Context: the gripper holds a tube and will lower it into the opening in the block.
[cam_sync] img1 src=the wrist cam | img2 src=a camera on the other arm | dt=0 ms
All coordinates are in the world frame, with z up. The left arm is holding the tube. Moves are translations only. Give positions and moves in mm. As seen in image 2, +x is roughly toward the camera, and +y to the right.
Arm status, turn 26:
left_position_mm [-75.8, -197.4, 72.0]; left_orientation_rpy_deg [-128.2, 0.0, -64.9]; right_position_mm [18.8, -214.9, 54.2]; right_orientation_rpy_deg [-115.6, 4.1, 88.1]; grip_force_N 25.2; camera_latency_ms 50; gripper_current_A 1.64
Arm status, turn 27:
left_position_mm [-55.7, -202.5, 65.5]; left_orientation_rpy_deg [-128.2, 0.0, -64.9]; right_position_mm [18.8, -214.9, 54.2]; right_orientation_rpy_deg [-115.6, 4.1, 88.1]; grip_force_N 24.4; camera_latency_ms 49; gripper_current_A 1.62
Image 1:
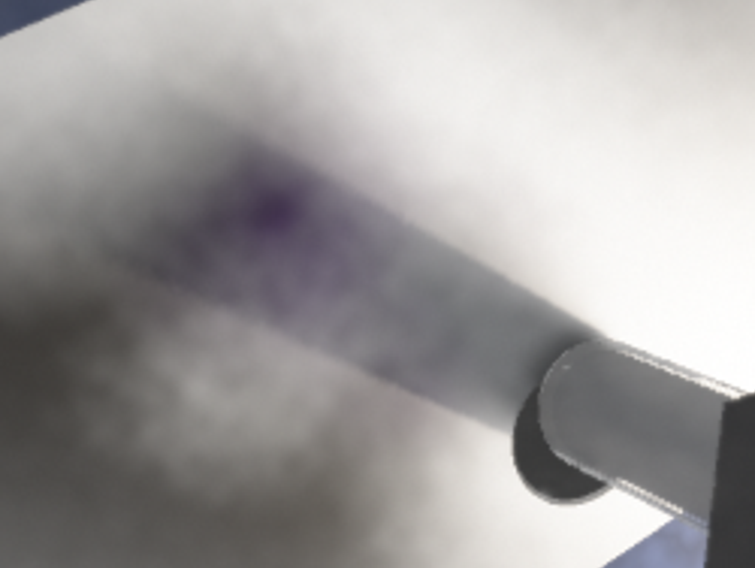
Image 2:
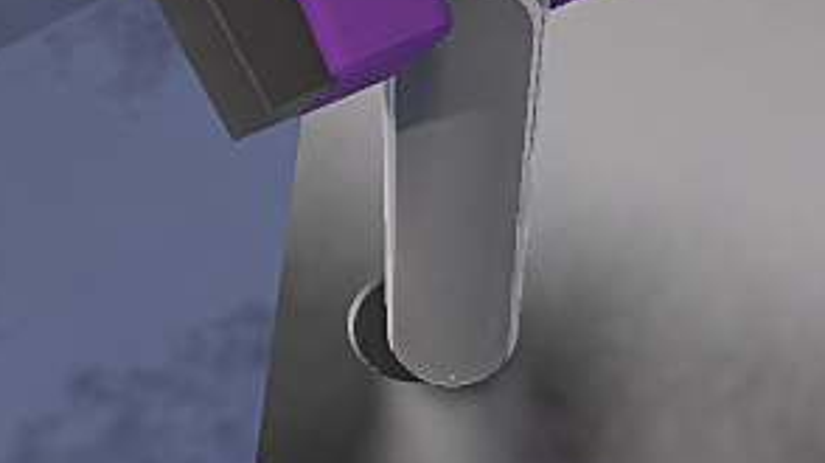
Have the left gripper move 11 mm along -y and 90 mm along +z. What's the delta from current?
[0.0, -11.0, 90.0]

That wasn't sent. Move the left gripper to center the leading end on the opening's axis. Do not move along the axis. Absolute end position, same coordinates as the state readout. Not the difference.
[-57.6, -204.6, 65.5]
